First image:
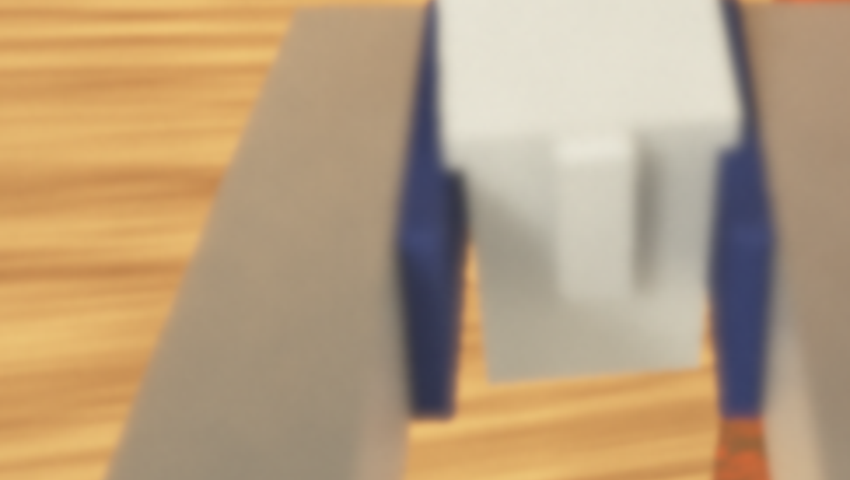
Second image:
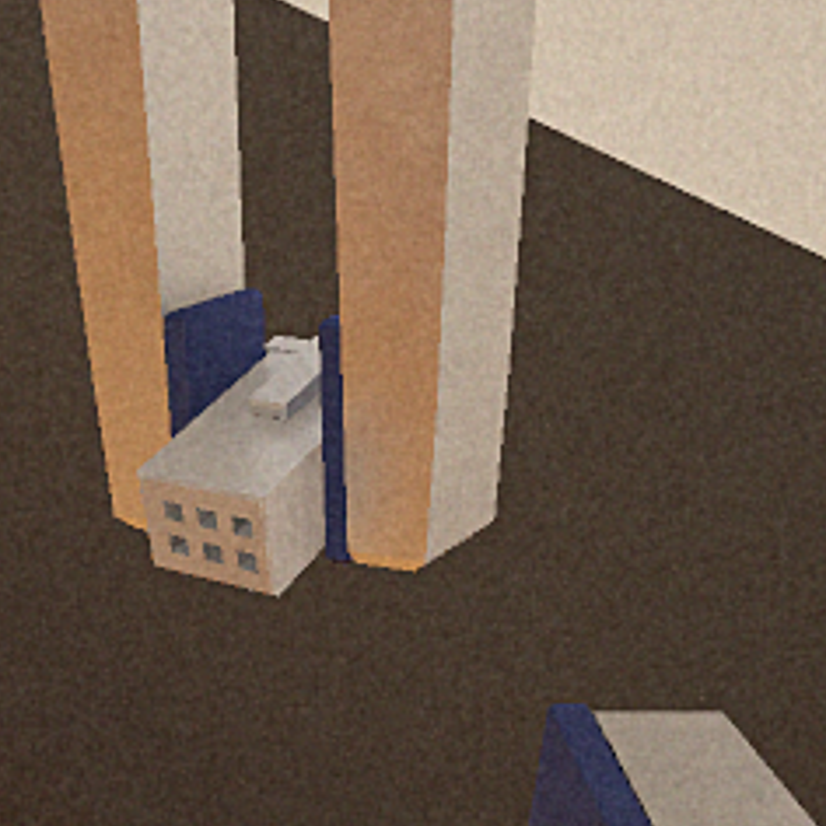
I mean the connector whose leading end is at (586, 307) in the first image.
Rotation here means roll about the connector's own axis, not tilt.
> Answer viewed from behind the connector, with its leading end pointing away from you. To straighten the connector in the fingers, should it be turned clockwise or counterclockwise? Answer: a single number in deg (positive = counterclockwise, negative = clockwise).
-5
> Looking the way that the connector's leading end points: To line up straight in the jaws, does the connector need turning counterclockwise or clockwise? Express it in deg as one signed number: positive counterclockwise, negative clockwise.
-5
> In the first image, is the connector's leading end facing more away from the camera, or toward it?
away
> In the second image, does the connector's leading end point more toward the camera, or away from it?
toward
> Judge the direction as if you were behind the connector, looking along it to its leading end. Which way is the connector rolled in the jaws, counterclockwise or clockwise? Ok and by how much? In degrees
counterclockwise, 5 deg
